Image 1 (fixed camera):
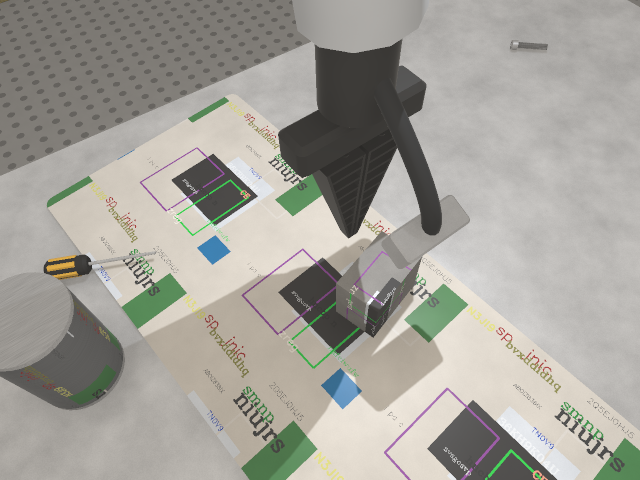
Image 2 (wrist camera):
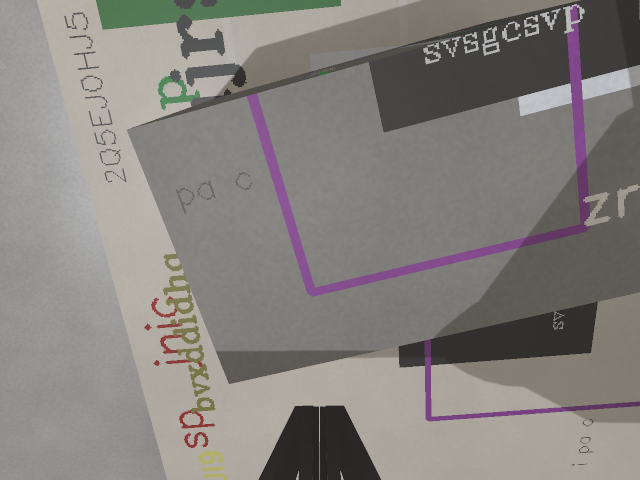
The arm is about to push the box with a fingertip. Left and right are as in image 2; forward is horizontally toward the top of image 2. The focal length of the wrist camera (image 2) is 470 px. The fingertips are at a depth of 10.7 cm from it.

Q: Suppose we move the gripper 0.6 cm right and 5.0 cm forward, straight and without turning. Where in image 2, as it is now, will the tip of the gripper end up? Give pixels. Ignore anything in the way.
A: (351, 217)

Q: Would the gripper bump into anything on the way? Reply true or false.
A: true

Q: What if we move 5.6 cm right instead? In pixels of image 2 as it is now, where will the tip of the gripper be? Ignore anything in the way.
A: (564, 426)

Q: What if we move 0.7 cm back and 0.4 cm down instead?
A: (319, 437)

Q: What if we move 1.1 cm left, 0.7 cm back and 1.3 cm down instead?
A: (275, 413)

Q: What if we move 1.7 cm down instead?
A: (319, 379)
